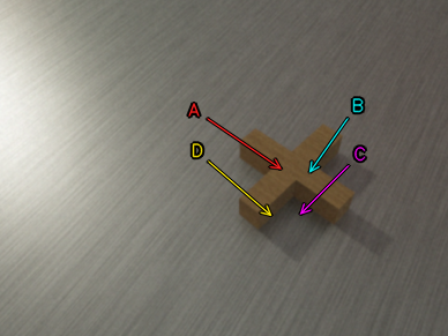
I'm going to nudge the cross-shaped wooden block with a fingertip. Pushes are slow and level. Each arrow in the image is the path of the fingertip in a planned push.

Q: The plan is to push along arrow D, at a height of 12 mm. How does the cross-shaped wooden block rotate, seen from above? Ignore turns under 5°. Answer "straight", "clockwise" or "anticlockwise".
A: anticlockwise
